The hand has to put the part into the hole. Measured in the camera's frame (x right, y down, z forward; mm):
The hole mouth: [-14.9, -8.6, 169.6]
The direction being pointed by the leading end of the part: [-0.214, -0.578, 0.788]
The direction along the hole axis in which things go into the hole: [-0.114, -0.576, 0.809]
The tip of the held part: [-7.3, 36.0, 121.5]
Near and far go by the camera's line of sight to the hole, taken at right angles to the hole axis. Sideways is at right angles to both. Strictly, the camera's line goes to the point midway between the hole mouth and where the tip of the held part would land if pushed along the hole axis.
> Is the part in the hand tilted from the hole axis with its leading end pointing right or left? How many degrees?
left, 6°
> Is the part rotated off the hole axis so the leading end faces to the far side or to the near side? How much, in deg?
near side, 1°
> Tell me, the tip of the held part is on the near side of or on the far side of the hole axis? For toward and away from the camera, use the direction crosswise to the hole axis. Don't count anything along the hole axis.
far side
